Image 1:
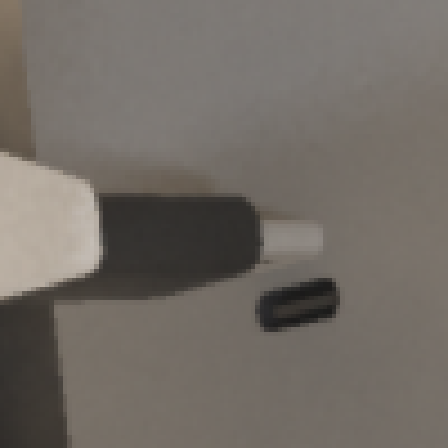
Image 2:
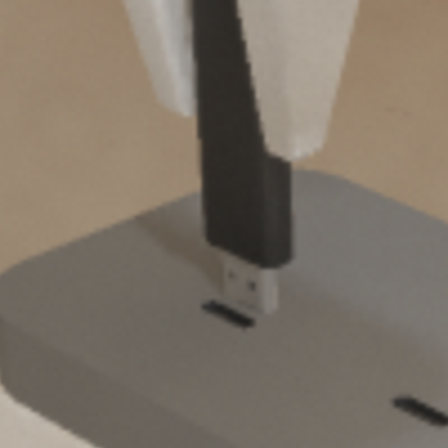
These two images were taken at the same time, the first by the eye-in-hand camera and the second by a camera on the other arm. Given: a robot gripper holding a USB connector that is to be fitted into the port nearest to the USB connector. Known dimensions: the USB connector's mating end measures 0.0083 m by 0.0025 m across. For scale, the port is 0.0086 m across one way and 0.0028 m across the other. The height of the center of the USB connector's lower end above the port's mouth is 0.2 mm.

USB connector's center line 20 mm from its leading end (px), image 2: (244, 148)
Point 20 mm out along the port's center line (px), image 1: (41, 315)
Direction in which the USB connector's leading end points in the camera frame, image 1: [0.74, -0.04, 0.68]
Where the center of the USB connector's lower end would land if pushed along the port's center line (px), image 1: (287, 247)
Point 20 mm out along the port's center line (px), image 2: (220, 159)
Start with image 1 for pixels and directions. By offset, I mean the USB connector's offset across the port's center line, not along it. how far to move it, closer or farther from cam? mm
closer, 0.9 mm
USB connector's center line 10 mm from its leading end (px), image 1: (165, 248)
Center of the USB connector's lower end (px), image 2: (250, 301)
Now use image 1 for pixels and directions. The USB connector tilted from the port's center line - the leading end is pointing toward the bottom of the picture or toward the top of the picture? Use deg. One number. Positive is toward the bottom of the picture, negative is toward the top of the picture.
0
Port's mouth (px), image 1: (296, 305)
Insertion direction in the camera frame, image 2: [-0.02, 0.79, 0.61]
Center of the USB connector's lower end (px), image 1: (285, 247)
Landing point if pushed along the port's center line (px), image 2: (250, 303)
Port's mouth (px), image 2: (228, 314)
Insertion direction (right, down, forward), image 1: [0.74, -0.04, 0.68]
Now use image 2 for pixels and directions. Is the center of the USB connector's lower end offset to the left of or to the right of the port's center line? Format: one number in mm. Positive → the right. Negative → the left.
2.8
